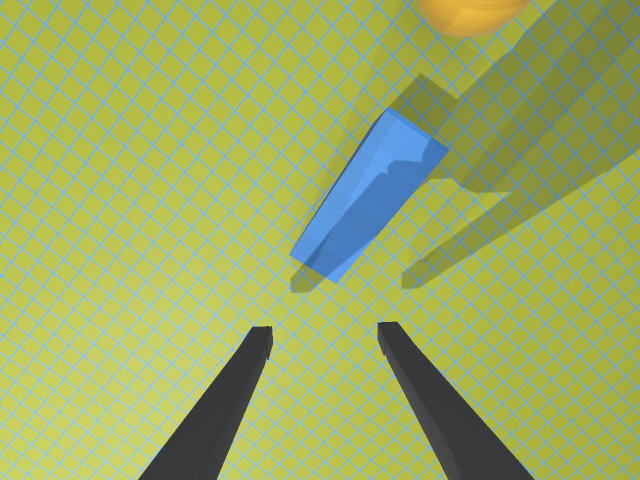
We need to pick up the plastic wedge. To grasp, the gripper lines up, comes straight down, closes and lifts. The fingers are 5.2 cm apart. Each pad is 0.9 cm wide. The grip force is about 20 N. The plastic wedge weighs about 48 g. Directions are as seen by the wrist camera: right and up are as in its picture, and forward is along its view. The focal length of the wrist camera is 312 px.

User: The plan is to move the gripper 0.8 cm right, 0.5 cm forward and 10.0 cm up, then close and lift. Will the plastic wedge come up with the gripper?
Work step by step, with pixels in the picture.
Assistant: Open fingertips: (289, 137) and (391, 133)
Their height above the table: 0.6 cm
Way in: a finger hits the plastic wedge at (407, 126).
Answer: No
